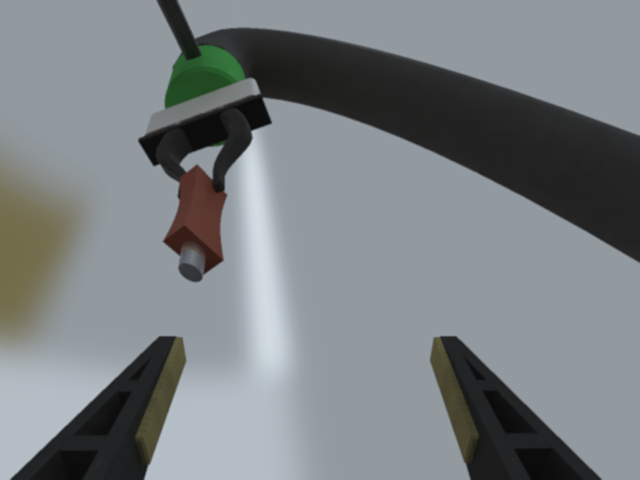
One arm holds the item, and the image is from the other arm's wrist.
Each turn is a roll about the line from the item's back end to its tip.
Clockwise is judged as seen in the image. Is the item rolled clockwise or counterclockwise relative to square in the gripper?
Counterclockwise
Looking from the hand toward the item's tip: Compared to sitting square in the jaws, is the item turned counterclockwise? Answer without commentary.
No
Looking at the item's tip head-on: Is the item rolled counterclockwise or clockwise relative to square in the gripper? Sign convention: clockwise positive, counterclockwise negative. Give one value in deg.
-18.1
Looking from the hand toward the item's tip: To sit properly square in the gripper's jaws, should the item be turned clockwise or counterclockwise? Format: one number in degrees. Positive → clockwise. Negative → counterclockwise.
-18.1
